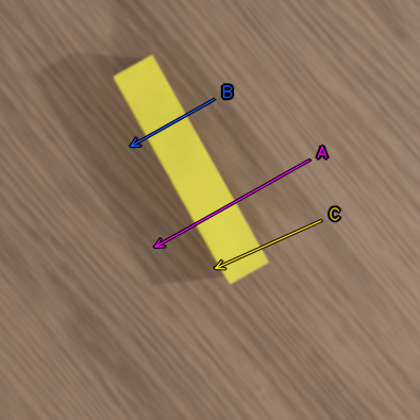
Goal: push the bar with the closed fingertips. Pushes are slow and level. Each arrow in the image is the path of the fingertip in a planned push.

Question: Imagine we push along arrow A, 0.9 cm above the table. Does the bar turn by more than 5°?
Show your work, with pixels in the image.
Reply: The push goes from (309, 159) to (155, 246).
In the image, it goes mostly left.
The center of mass is at (189, 168).
The push's line passes below the center of mass.
Pushing left, below the center of mass, turns it clockwise.
Answer: Yes.
